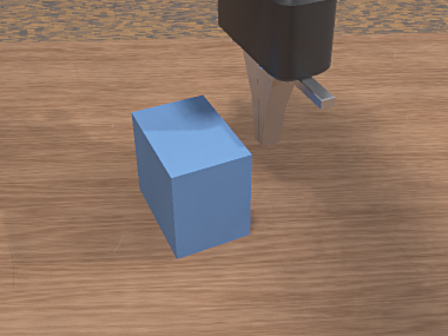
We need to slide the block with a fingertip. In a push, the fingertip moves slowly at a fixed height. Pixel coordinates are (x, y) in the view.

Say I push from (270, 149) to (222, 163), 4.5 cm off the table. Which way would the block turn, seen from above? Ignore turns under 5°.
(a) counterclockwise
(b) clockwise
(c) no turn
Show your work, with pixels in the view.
In the view, it goes mostly left.
The center of mass is at (190, 173). Projected to the push's height, it's at (189, 149).
The push's line passes below the center of mass.
Pushing left, below the center of mass, turns it clockwise.
Answer: b
